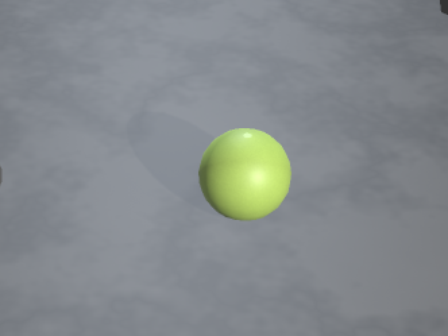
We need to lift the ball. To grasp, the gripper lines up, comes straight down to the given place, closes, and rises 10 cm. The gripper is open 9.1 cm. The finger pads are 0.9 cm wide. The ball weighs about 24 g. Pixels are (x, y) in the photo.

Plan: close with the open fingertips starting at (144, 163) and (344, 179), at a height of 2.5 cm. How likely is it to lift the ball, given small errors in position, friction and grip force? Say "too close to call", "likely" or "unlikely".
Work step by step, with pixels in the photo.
Way in: clear.
The fingers overlap it by 1.7 cm from their tips.
Width at the pads: 4.0 cm
Once gripped, the pads press on it about 10° from head-on.
Weight: about 24 g
Center of mass: (244, 174), 0.4 cm horizontally from the middle of where it's gripped
The pads can hold that.
Answer: likely
